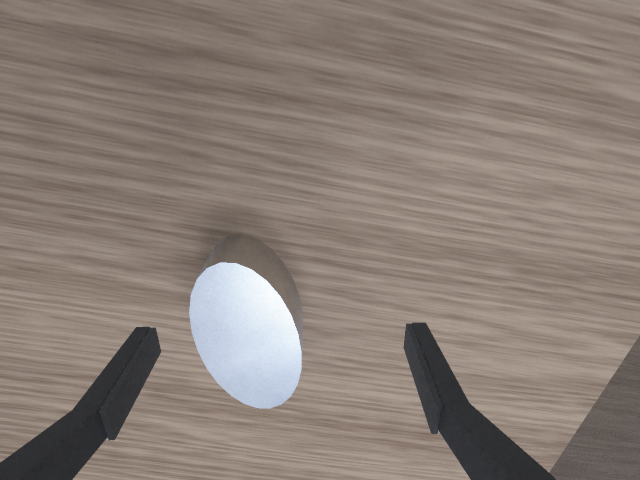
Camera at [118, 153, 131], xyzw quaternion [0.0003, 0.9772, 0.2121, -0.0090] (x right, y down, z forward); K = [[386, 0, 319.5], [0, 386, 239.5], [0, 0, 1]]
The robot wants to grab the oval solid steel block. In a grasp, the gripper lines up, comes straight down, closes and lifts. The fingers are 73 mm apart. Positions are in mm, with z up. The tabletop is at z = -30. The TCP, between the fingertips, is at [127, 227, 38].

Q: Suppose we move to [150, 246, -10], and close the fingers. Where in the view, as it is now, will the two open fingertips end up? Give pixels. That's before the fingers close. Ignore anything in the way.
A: [155, 302] and [325, 300]

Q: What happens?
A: It's held firmly, and lifts cleanly.

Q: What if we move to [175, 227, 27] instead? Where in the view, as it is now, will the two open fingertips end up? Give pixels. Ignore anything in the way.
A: [23, 317] and [251, 314]

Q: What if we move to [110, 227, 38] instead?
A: [218, 338] and [462, 334]

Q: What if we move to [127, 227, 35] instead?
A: [162, 332] and [402, 329]

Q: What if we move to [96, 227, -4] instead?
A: [276, 268] and [458, 266]

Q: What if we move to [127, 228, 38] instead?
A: [160, 341] and [405, 337]
